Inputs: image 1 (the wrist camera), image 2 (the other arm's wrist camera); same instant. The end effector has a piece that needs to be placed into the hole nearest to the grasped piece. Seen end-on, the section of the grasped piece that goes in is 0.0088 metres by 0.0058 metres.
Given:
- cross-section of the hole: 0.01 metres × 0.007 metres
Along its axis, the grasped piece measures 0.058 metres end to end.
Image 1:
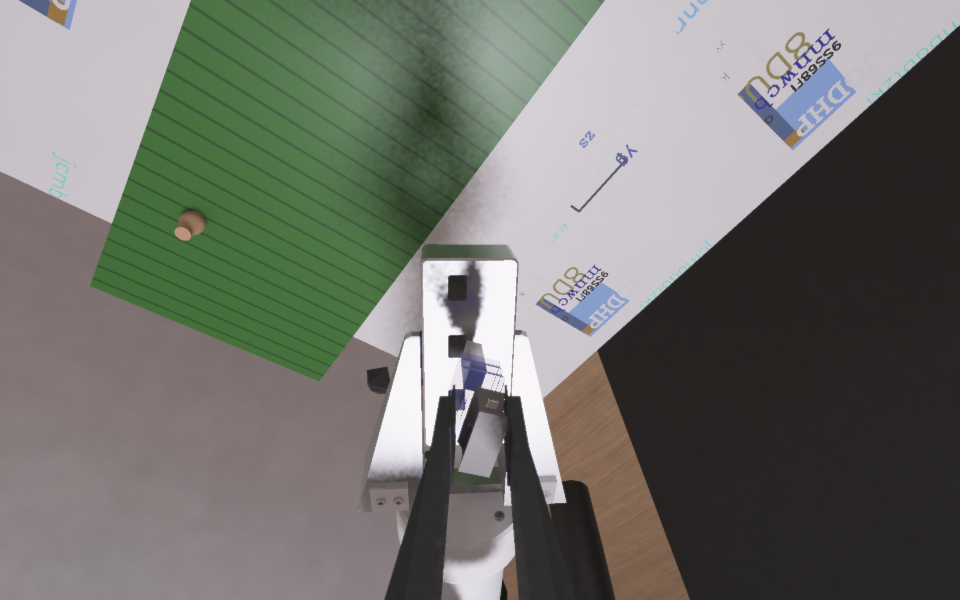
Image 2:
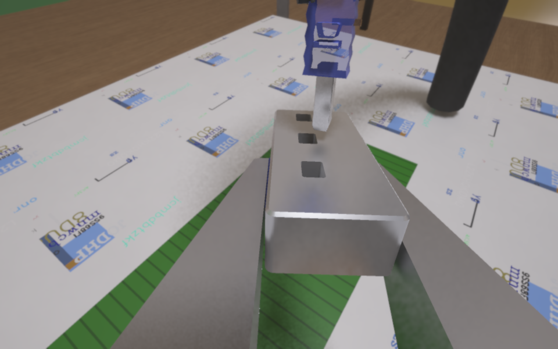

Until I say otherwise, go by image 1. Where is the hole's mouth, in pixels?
(457, 346)
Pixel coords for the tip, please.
(470, 350)
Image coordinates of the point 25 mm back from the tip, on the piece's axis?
(475, 383)
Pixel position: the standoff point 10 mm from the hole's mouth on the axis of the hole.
(458, 358)
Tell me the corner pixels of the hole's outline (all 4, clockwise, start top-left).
(447, 334), (466, 334), (466, 357), (447, 358)
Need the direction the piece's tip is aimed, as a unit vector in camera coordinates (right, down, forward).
[-0.08, -0.34, 0.94]
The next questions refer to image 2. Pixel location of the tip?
(321, 127)
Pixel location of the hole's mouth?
(307, 138)
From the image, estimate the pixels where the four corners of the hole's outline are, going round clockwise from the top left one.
(297, 132), (315, 133), (317, 144), (298, 143)
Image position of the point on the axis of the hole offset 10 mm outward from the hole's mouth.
(309, 112)
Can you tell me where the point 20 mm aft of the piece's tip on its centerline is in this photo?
(327, 71)
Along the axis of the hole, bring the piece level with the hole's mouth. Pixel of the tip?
(320, 138)
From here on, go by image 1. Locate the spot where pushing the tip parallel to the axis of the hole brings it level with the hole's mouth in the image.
(470, 345)
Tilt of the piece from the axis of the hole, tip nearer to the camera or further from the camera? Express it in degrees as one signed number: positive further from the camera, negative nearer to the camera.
1
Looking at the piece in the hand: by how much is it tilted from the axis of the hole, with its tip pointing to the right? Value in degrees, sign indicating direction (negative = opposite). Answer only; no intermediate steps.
0
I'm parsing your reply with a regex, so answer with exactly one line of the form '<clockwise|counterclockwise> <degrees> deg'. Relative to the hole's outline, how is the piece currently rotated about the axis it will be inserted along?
clockwise 16 deg
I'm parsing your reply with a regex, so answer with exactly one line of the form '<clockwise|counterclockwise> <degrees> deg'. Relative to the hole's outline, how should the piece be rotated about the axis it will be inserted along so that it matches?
counterclockwise 16 deg
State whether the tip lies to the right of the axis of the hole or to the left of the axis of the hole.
Right
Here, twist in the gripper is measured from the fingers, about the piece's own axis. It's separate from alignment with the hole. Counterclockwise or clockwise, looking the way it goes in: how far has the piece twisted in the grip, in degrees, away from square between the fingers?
clockwise, 17 degrees
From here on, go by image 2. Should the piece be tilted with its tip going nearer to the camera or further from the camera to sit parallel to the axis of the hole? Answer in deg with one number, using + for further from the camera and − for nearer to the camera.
1
